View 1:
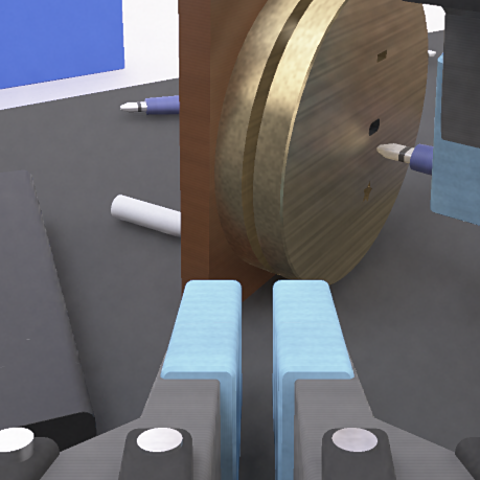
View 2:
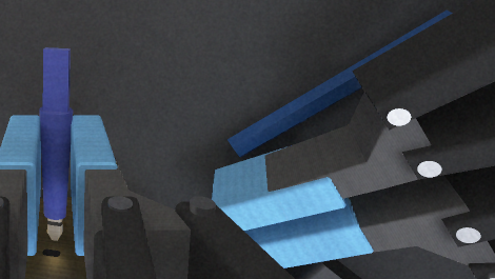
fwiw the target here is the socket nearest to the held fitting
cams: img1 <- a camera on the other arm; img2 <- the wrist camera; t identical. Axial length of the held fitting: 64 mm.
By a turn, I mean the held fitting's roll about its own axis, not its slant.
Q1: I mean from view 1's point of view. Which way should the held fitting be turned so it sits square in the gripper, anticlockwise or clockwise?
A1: Anticlockwise
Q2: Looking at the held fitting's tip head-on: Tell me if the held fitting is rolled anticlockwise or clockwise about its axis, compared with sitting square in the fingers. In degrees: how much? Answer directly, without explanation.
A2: Anticlockwise, 13°
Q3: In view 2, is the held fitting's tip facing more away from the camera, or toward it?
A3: Away
